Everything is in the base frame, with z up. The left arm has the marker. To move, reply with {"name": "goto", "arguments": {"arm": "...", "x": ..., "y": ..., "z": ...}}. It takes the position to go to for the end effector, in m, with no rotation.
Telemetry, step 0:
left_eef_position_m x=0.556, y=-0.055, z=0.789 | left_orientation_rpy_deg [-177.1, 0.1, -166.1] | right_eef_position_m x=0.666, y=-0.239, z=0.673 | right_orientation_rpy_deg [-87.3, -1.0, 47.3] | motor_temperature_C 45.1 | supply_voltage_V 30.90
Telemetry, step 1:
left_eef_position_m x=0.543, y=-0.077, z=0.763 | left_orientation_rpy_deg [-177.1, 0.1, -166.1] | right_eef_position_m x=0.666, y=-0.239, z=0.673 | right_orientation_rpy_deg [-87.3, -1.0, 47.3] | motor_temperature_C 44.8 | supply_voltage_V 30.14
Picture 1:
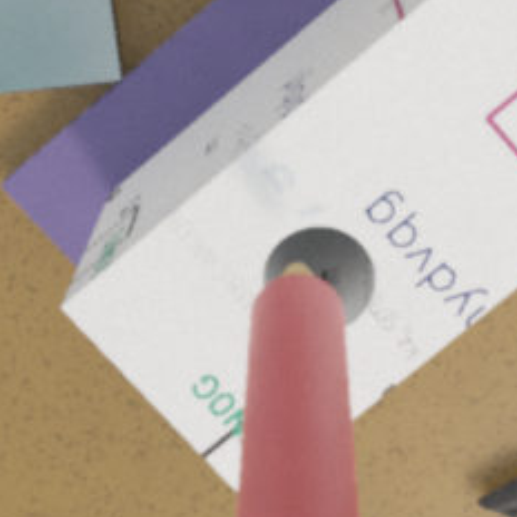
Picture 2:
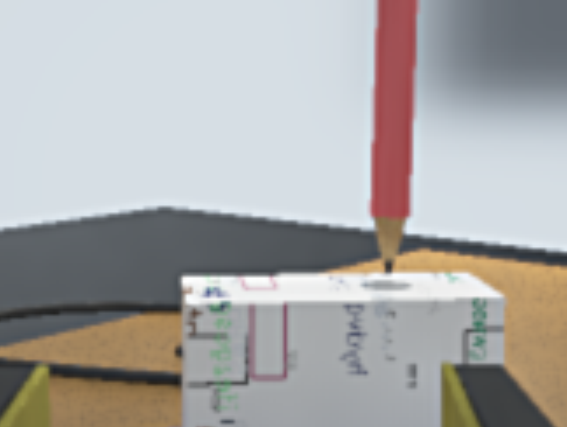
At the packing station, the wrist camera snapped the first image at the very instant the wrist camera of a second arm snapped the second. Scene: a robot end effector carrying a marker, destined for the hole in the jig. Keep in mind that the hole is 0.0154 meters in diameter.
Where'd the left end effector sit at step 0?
x=0.556, y=-0.055, z=0.789
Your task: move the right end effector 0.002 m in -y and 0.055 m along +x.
{"name": "goto", "arguments": {"arm": "right", "x": 0.721, "y": -0.241, "z": 0.673}}
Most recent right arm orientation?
[-87.3, -1.0, 47.3]
